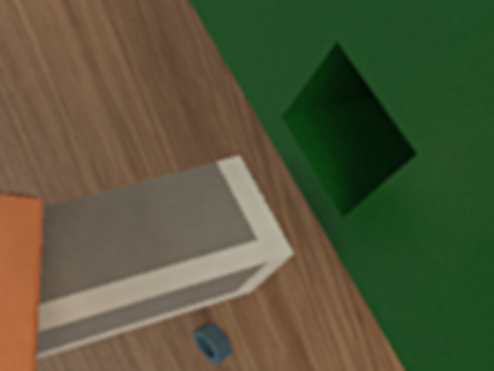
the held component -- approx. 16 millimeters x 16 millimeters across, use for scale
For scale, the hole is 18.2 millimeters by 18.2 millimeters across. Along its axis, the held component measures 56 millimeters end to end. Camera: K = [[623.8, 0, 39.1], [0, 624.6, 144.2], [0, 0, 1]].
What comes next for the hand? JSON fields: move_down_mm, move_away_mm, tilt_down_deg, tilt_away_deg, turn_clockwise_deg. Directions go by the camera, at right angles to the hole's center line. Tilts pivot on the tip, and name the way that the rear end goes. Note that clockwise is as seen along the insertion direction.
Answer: {"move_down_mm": -9.4, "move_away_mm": -13.2, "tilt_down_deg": 0, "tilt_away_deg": 0, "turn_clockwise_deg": 0}

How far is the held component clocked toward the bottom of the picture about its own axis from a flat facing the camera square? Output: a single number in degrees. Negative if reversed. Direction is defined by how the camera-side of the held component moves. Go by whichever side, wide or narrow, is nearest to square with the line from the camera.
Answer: -16.9
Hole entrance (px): (340, 133)
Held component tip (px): (247, 225)
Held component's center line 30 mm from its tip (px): (63, 278)
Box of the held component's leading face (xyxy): [208, 155, 295, 291]
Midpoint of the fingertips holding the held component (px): (3, 235)
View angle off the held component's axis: 61.3 deg
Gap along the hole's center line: 11 mm
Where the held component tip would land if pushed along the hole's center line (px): (305, 208)
